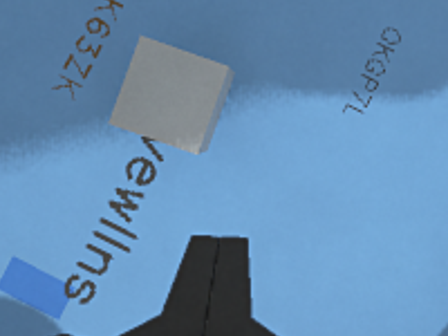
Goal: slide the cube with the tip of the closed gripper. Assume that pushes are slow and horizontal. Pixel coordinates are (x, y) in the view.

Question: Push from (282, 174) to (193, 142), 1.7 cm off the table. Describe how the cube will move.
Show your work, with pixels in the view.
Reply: In the view, it goes mostly left.
The center of mass is at (176, 96).
The push's line passes below the center of mass.
Pushing left, below the center of mass, turns it clockwise.
Answer: It slides, and turns clockwise by about 15° (seen from above).
